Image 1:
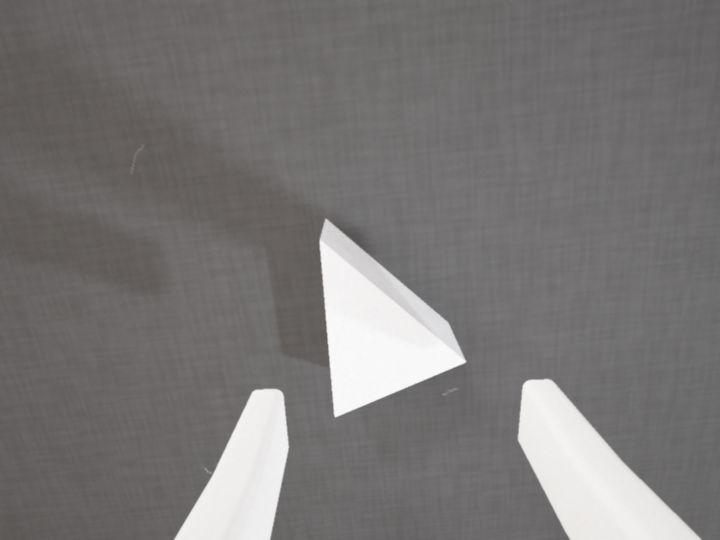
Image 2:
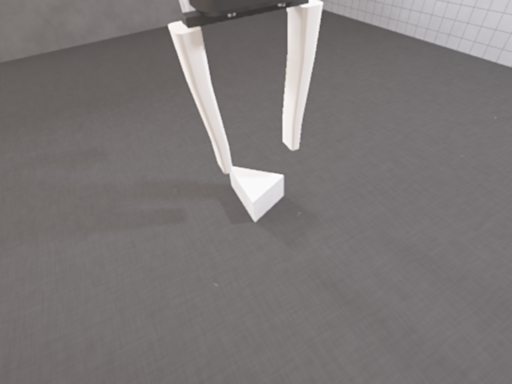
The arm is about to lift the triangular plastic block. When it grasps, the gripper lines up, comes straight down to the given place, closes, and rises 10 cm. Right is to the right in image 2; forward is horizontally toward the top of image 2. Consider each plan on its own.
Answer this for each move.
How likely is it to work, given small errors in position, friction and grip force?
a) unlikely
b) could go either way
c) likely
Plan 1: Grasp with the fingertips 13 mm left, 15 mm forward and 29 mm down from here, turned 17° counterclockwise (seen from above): a
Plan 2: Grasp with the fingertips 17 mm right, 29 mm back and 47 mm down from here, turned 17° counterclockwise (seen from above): a
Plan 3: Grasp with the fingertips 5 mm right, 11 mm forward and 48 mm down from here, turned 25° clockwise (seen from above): a
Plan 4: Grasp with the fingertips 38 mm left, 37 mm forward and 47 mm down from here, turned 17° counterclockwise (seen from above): b
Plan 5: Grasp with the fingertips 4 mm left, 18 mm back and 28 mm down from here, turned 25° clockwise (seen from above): a
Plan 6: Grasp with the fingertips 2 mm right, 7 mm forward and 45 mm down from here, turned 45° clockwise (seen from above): a
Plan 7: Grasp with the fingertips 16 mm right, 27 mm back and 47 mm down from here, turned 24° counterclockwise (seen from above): a
